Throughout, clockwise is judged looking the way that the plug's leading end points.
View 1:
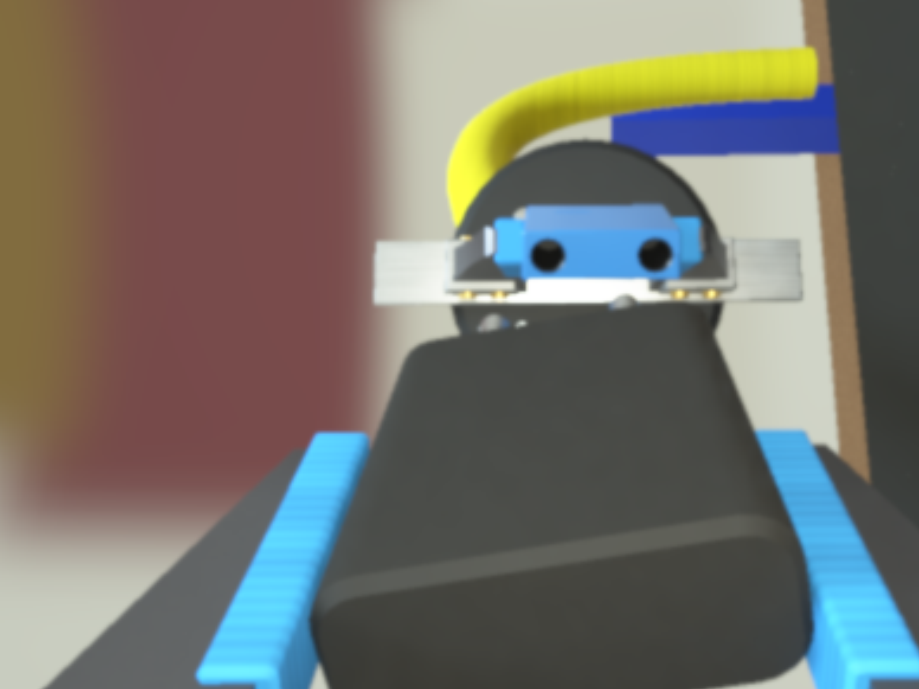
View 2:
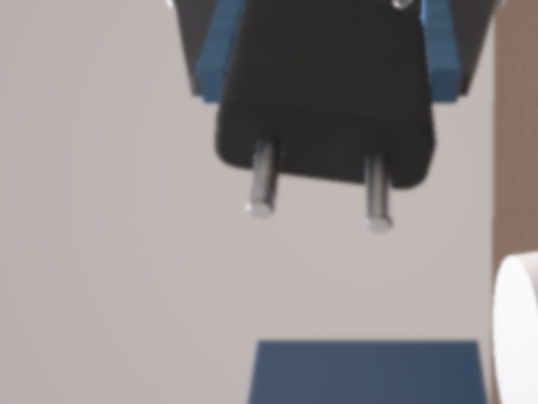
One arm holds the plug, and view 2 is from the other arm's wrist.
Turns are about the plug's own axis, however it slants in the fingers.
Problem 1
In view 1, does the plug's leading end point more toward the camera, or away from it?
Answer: away
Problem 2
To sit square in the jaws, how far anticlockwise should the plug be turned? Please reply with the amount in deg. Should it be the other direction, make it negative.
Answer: -10
